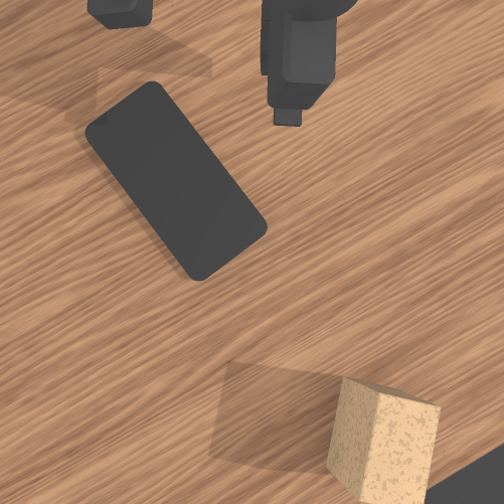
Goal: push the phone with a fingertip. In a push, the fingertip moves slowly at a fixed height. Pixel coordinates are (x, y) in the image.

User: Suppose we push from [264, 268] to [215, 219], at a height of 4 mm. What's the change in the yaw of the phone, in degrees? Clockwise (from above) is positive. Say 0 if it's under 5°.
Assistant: 0
